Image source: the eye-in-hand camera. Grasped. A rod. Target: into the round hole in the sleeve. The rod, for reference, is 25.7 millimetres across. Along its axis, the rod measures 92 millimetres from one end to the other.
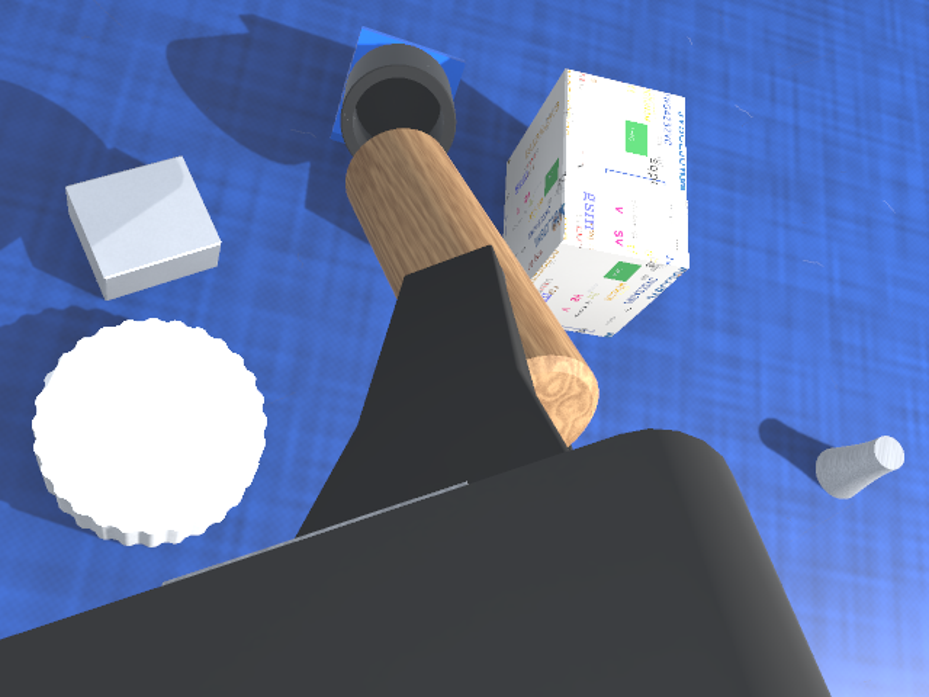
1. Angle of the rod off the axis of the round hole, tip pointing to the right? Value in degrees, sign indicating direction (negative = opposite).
-15
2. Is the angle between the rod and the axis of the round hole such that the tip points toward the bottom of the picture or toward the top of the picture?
Up
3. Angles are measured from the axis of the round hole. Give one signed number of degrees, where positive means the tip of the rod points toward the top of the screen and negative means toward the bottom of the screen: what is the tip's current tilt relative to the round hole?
11
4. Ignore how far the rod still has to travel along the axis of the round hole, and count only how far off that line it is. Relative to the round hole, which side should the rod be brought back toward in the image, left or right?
Right
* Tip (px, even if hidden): [395, 173]
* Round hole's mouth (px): [398, 123]
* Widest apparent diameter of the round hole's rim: 91 px
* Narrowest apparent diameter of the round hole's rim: 89 px
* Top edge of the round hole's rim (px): [397, 77]
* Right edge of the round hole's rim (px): [443, 122]
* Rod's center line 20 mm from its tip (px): [419, 215]
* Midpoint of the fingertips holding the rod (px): [489, 356]
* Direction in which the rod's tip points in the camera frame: [-0.32, -0.60, 0.74]
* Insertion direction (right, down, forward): [-0.06, -0.45, 0.89]
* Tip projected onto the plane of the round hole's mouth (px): [395, 120]
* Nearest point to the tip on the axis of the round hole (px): [398, 177]
